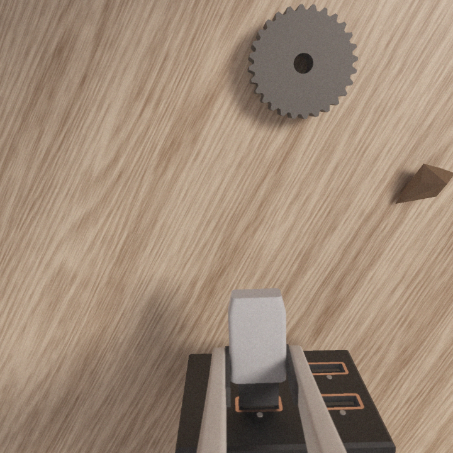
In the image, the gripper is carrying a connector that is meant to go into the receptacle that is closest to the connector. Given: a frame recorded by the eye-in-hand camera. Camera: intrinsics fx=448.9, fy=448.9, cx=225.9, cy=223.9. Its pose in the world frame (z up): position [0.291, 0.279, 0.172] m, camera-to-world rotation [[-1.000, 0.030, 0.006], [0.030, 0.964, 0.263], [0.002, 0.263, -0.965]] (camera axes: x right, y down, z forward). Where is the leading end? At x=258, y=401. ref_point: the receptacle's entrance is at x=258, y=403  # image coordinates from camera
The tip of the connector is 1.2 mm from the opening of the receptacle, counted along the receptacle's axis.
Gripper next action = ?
It's lined up and straight, so slide it straight in.
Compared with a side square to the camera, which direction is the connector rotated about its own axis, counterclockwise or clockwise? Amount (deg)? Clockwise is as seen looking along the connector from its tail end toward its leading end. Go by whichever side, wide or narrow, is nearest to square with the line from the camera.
3 degrees counterclockwise
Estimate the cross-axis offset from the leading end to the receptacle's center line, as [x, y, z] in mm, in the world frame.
[0.0, 0.0, -0.1]
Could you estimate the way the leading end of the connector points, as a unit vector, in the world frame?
[-0.01, 1.00, 0.00]
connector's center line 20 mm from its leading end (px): x=257, y=349
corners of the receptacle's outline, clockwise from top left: x=238, y=398, x=277, y=397, x=279, y=409, x=238, y=410
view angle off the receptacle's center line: 53 degrees
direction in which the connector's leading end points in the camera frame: [0.04, 0.96, 0.26]
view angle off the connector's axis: 53 degrees
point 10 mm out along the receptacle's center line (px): x=258, y=378
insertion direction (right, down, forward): [0.03, 0.96, 0.26]
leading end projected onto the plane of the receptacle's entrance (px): x=258, y=403
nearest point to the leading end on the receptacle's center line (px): x=258, y=400
